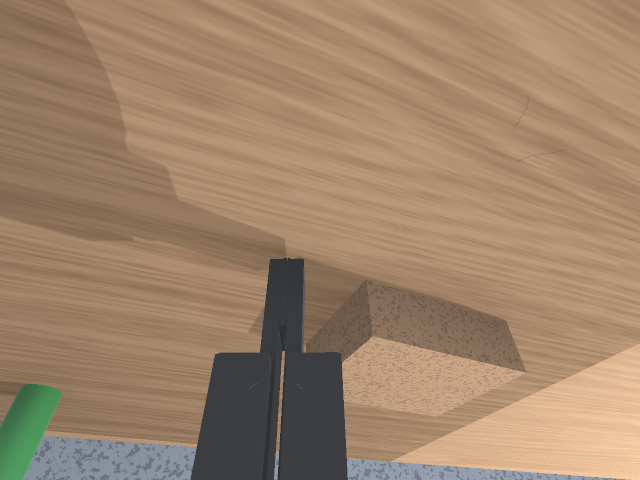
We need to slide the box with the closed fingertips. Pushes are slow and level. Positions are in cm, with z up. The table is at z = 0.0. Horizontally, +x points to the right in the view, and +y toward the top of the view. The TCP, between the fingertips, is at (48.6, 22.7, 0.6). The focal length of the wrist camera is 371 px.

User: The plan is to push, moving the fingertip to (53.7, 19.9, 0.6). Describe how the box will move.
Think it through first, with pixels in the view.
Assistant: The push goes from (288, 272) to (413, 311).
In the view, it goes mostly right.
The center of mass is at (406, 357). Projected to the push's height, it's at (403, 343).
The push's line passes above the center of mass.
Pushing right, above the center of mass, turns it clockwise.
Answer: It slides, and turns clockwise by about 20° (seen from above).

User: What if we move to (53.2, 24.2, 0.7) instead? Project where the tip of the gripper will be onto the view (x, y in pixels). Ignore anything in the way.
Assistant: (422, 248)

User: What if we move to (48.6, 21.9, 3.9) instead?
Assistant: (284, 369)

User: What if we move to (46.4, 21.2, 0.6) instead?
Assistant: (236, 295)
